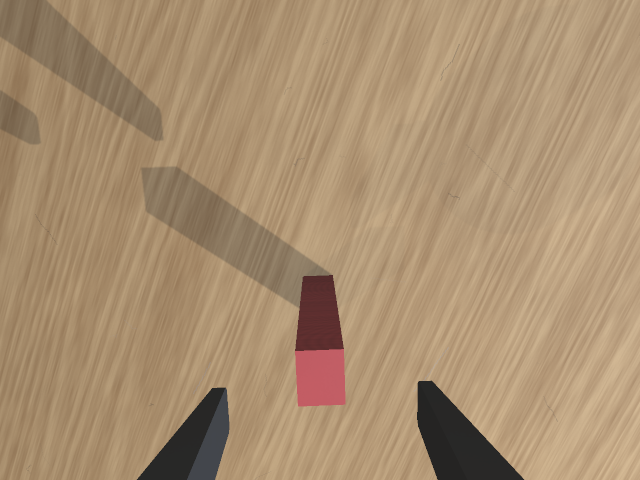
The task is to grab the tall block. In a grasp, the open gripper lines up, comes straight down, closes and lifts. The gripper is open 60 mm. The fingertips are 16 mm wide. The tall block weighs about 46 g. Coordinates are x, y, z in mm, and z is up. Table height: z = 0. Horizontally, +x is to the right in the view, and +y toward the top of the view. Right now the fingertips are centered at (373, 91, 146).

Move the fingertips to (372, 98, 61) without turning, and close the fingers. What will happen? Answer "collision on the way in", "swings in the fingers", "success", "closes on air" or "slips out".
success
